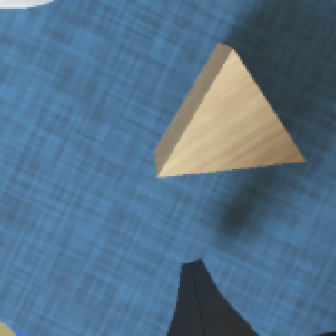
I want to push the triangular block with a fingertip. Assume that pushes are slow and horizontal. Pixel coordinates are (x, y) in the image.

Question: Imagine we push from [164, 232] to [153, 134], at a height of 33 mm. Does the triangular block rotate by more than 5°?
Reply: Yes
